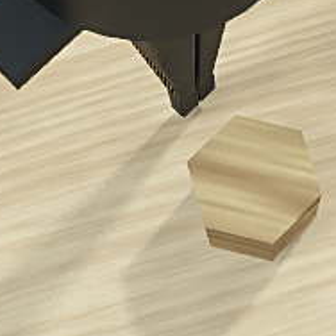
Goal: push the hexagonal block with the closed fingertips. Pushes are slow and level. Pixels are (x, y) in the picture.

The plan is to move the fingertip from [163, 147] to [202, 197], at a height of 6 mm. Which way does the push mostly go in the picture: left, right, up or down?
down

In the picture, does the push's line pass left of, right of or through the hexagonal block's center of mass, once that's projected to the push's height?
Left of it

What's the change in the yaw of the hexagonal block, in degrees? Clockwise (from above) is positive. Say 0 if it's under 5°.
-8
